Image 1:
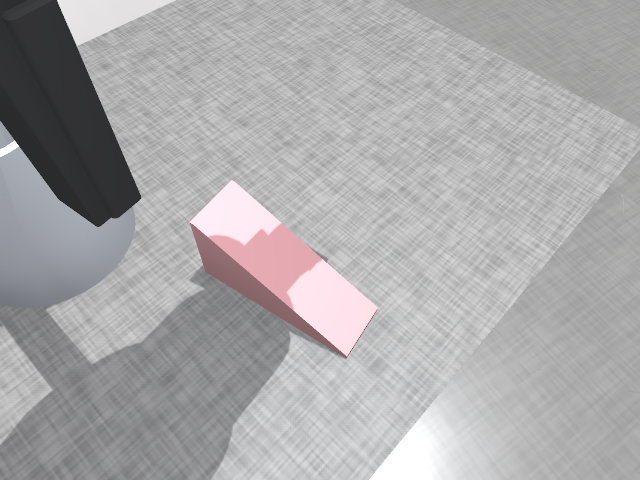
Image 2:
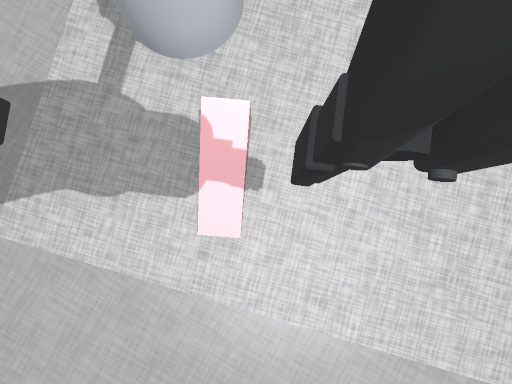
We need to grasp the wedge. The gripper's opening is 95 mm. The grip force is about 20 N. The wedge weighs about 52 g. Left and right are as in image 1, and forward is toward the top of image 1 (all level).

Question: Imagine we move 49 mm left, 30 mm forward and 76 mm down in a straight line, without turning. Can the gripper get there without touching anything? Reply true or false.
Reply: true
